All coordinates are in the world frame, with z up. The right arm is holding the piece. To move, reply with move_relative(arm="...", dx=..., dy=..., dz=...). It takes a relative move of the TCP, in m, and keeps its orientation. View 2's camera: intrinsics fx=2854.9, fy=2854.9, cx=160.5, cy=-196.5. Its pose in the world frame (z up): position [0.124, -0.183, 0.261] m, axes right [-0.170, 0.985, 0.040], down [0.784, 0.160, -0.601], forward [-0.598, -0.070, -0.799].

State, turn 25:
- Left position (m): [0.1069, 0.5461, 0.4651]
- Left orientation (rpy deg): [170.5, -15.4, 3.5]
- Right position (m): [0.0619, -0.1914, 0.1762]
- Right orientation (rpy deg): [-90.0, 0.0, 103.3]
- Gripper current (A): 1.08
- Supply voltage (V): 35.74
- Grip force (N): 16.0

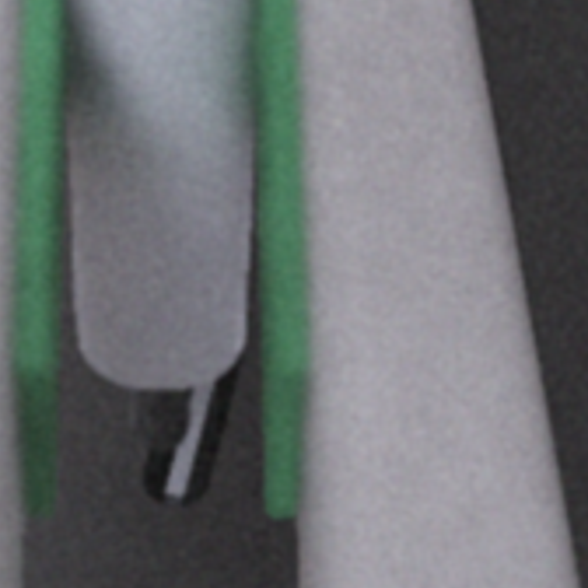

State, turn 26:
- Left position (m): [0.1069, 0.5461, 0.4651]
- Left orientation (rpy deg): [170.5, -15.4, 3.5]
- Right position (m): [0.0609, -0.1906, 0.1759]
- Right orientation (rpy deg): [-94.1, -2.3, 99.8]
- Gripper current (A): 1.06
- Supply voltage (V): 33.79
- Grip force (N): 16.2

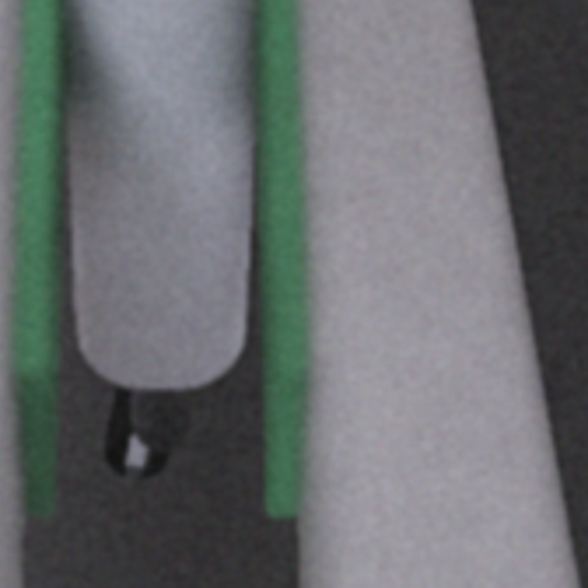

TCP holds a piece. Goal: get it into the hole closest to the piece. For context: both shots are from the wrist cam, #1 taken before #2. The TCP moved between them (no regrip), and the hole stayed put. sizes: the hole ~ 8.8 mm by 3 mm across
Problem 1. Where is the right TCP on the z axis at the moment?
0.1759
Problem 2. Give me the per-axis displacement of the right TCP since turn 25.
[-0.0010, 0.0008, -0.0003]
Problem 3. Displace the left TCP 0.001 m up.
move_relative(arm="left", dx=0.0000, dy=0.0000, dz=0.0010)
